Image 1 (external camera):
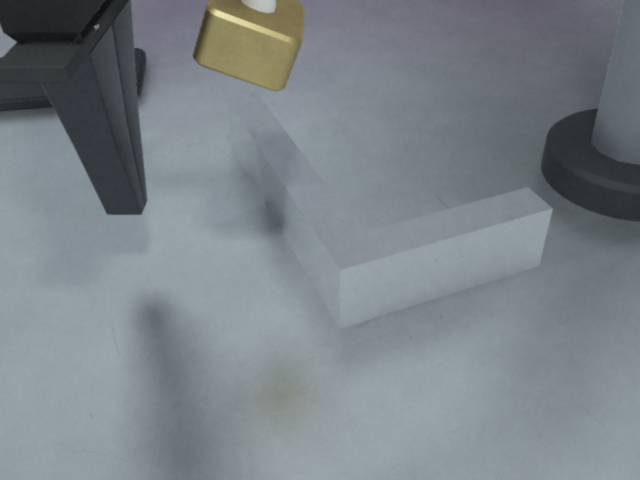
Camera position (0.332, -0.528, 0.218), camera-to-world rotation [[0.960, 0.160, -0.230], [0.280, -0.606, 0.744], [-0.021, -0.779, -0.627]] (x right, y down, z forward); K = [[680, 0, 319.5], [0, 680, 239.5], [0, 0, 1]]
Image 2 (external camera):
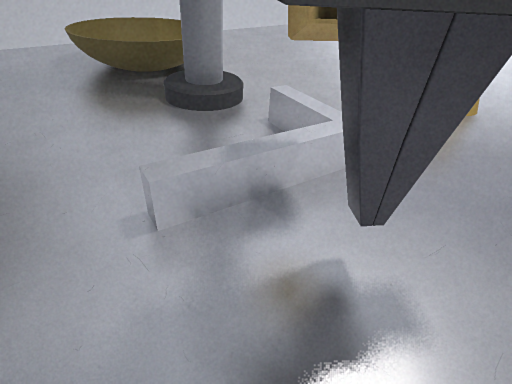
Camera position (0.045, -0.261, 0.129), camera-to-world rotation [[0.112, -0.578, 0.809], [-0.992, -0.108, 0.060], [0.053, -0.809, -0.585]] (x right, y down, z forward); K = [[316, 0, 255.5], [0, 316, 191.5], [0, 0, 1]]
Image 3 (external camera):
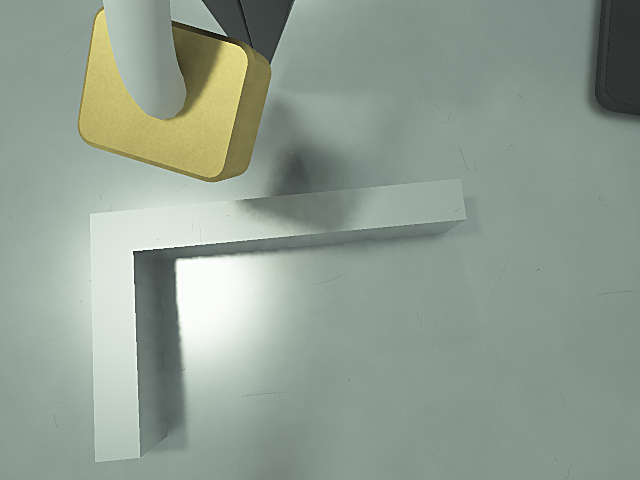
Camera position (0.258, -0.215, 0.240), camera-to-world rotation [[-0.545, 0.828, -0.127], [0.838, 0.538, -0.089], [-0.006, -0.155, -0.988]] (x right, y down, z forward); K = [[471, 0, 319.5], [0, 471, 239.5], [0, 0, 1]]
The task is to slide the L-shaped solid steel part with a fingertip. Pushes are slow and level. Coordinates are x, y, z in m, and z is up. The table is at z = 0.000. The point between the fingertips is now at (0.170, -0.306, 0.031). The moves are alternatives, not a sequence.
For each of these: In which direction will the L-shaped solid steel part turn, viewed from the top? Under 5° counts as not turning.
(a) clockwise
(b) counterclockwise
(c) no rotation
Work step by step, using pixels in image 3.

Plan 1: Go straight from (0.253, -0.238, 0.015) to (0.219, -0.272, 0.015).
Center of mass: (231, 265)
Path: (287, 278) to (268, 180)
Looking along the push, its line passes 0.025 m right of the center of mass.
Pushing on the right turns it counterclockwise.
Answer: b

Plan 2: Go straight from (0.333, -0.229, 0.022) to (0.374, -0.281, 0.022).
Center of mass: (231, 265)
Path: (203, 439) to (52, 454)
Looking along the push, its line passes 0.076 m left of the center of mass.
Pushing on the left turns it clockwise.
Answer: a

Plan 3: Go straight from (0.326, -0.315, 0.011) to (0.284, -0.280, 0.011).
Center of mass: (231, 265)
Path: (69, 318) to (181, 284)
Looking along the push, its line passes 0.001 m right of the center of mass.
That leaves almost no lever to turn it.
Answer: c

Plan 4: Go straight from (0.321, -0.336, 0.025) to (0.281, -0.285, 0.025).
Center of mass: (231, 265)
Path: (25, 285) to (166, 271)
Looking along the push, its line passes 0.001 m right of the center of mass.
That leaves almost no lever to turn it.
Answer: c
